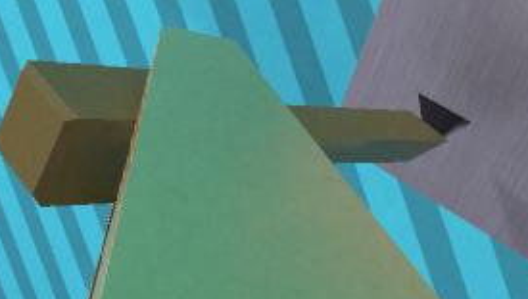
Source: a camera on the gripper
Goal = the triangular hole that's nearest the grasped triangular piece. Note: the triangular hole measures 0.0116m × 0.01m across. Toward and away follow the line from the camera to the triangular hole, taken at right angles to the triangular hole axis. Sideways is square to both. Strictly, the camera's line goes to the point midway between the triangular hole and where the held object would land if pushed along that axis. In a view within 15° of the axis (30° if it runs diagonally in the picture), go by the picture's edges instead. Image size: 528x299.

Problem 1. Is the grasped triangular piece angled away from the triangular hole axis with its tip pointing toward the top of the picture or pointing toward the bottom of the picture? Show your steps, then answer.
Tip at (421, 137)
50 mm back along its center line: (230, 135)
If it were straight, that would be at (266, 255)
The difference has a component of 117.6 px toward the top of the picture
At about 7.04 px/mm, that's 117.6 / 7.04 = 16.7 mm
Its back end leans asin(16.7 / 50) = 20° that way, so its tip points toward the bottom of the picture
Answer: Down
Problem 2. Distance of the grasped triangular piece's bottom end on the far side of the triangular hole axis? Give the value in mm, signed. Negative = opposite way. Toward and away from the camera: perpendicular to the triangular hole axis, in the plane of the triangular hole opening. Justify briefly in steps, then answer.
Tip at (421, 137), triangular hole at (438, 121)
Gap along the axis ≈ 10.9 mm
Pushed straight in, it lands at (446, 118)
Its miss has a component of 8.6 px nearer to the camera
Scale that way ≈ 4.61 px/mm
Offset = 8.6 / 4.61 = 1.9 mm
Answer: -1.9
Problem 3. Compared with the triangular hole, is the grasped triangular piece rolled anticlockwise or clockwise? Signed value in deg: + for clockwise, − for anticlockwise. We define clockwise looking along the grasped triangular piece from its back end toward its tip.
2
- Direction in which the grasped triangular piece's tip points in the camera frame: [0.73, 0.04, 0.68]
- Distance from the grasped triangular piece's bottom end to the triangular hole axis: 1.9 mm
